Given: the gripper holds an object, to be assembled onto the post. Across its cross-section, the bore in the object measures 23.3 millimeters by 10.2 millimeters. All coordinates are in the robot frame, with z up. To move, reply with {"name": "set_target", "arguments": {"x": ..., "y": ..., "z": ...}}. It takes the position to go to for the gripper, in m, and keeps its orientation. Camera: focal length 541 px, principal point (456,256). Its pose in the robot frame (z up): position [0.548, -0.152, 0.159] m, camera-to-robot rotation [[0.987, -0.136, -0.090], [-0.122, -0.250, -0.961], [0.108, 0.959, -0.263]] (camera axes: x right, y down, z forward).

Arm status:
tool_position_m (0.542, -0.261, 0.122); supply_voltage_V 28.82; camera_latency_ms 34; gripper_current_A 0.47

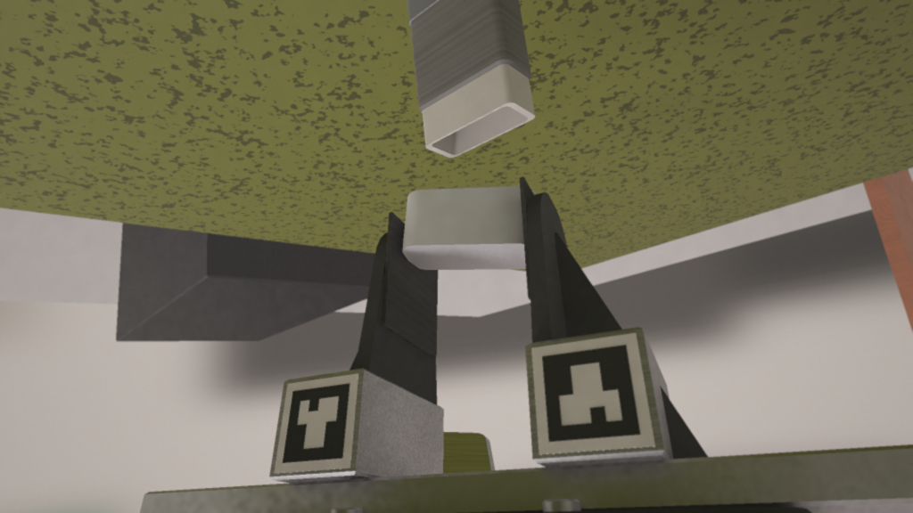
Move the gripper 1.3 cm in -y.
{"name": "set_target", "arguments": {"x": 0.542, "y": -0.274, "z": 0.122}}
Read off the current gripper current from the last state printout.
0.47 A
